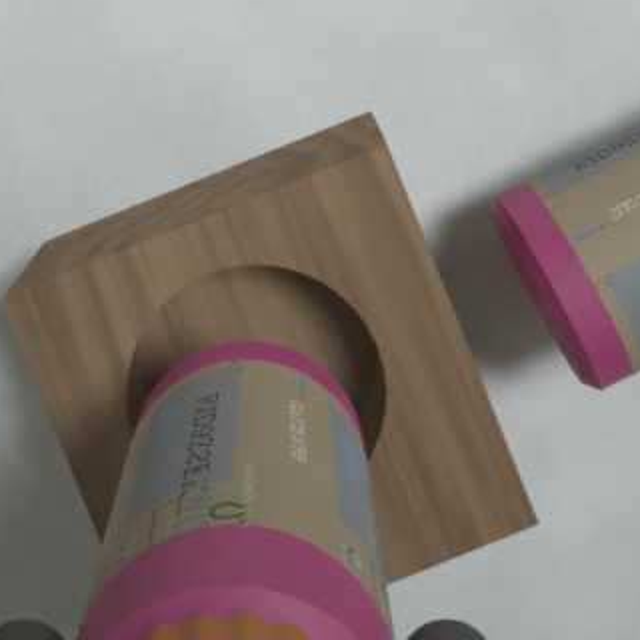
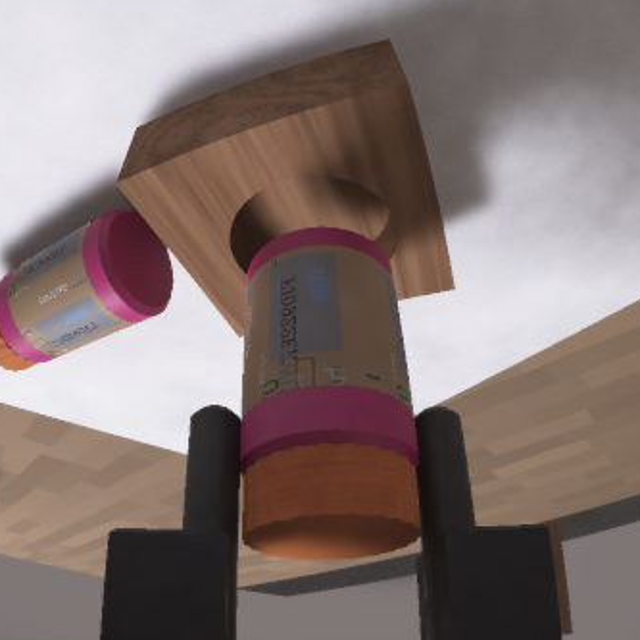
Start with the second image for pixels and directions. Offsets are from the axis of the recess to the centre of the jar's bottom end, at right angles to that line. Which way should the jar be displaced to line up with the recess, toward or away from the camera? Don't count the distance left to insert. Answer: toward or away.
away
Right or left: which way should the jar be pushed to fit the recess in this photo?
It should be pushed to the left.
